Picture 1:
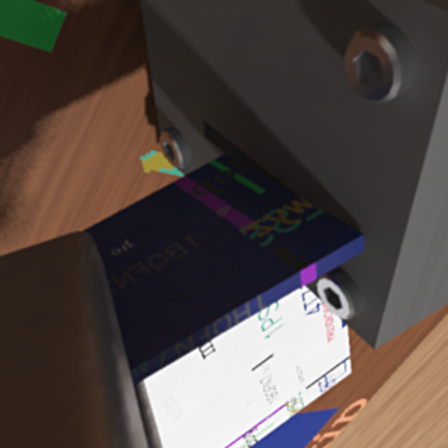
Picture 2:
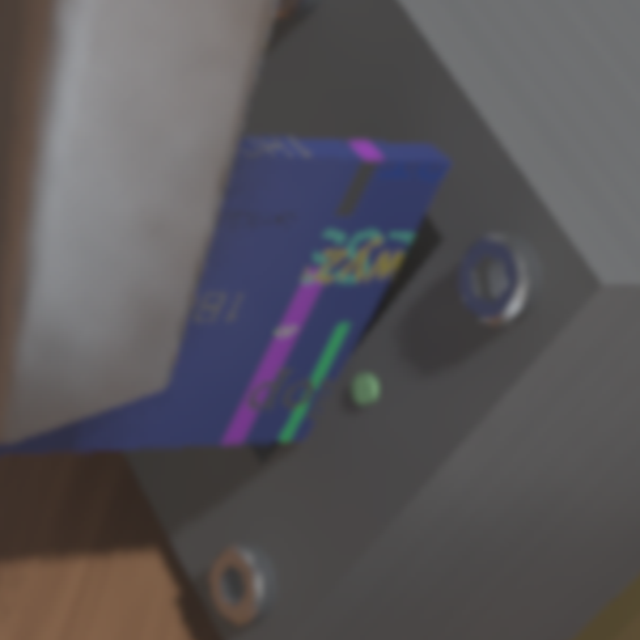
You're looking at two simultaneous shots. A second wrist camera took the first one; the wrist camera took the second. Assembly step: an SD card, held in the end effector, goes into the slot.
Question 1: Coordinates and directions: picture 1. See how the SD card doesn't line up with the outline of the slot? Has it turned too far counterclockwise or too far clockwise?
counterclockwise
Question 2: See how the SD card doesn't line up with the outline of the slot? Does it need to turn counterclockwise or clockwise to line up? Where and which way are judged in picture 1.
clockwise
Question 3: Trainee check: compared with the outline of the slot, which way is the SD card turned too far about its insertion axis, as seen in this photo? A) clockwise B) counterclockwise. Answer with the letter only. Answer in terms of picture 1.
B
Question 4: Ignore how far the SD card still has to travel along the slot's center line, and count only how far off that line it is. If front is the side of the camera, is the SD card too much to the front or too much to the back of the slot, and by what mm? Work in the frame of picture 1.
Too much to the front, 3 mm.
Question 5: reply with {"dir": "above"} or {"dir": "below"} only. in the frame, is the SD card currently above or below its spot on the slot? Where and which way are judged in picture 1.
{"dir": "below"}
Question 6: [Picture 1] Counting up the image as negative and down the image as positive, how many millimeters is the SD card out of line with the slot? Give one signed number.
+3 mm
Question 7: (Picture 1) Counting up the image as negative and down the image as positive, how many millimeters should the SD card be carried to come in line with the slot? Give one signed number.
-3 mm
